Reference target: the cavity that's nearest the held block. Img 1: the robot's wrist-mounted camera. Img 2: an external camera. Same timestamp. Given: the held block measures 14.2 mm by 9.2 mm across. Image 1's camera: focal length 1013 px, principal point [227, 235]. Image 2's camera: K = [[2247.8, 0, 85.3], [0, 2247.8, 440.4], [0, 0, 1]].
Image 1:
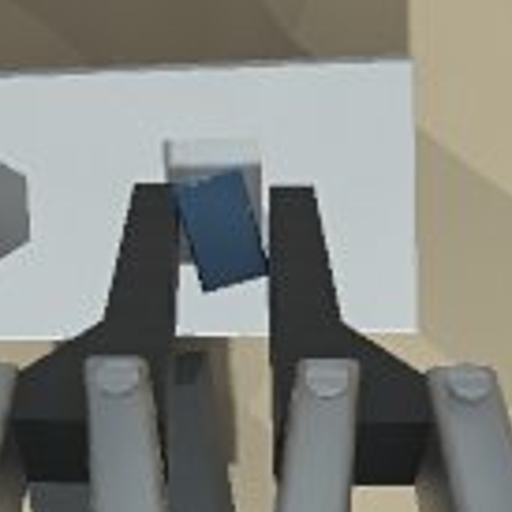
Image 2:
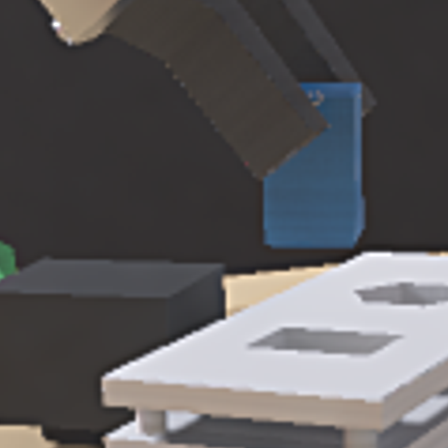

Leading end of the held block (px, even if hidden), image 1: [222, 216]
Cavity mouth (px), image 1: [213, 202]
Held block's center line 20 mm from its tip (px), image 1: [222, 229]
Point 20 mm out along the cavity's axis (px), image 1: [201, 216]
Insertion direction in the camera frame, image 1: [0.07, -0.13, 0.99]
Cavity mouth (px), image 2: [324, 341]
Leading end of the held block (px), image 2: [313, 239]
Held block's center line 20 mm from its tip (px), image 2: [312, 114]
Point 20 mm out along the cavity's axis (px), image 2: [323, 217]
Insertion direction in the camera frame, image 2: [0.04, 0.97, 0.25]
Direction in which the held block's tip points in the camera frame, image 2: [0.04, 0.94, 0.33]
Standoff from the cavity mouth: 16.9 mm
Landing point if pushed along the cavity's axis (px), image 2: [315, 344]
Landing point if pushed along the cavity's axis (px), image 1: [230, 205]

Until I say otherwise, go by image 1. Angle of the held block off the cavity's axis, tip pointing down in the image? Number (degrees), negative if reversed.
2

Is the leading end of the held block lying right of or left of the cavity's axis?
Right

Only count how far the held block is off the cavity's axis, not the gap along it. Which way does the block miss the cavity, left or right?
right

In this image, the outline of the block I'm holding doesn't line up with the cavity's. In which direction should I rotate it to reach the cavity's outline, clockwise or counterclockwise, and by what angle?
Clockwise, 14°.

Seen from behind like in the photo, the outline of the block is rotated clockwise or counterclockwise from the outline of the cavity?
counterclockwise

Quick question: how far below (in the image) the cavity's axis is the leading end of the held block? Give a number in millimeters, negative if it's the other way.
0.4

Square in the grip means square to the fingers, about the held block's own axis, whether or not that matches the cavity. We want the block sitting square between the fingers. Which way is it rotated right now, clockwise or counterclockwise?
Right now it's rotated counterclockwise, by 17°.

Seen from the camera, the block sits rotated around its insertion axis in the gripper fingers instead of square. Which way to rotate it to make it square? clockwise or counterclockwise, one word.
clockwise

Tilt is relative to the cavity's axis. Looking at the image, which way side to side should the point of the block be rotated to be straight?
Right

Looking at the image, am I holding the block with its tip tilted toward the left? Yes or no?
Yes

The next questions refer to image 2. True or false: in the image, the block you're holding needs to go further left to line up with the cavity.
False

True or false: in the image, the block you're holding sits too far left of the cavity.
True
